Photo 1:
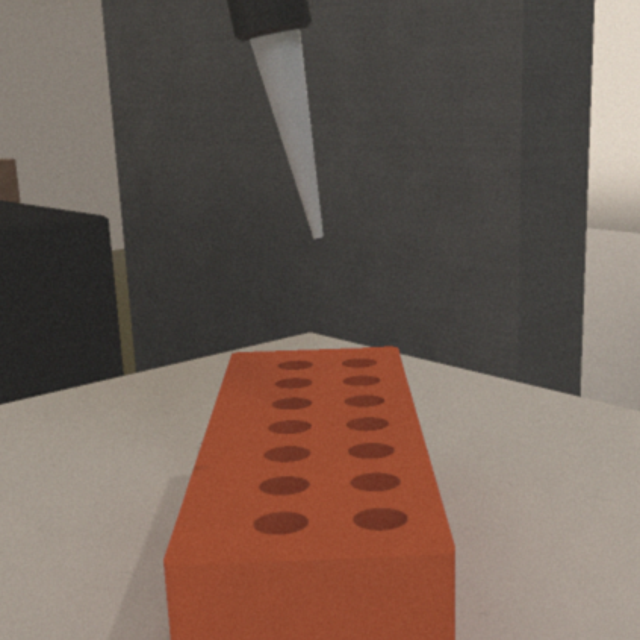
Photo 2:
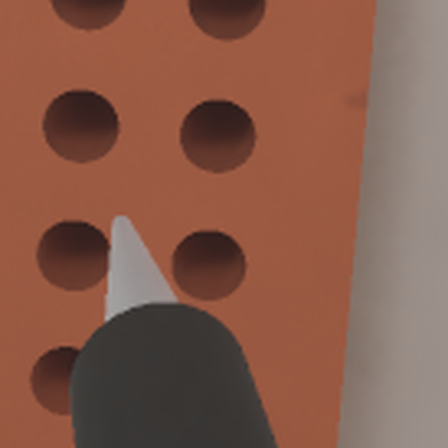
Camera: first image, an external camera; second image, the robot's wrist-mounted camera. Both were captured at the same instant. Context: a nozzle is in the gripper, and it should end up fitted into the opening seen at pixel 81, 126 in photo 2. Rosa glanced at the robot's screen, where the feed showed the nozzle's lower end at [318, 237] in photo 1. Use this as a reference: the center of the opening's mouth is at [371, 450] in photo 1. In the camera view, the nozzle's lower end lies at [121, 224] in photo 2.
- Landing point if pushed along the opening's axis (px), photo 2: [155, 102]
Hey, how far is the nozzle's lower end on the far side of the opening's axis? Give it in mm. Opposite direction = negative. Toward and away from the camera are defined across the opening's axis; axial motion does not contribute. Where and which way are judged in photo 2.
-6
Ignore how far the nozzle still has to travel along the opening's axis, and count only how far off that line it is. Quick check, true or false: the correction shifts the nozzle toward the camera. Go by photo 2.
False
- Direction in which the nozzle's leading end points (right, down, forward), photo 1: [0.19, 0.93, 0.30]
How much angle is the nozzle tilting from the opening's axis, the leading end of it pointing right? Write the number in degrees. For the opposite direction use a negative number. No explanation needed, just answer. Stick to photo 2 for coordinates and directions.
-9
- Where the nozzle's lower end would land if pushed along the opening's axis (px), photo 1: [327, 458]
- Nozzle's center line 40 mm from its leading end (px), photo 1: [274, 33]
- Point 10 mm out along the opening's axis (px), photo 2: [71, 148]
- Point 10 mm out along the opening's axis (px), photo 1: [370, 407]
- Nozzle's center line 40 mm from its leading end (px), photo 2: [159, 383]
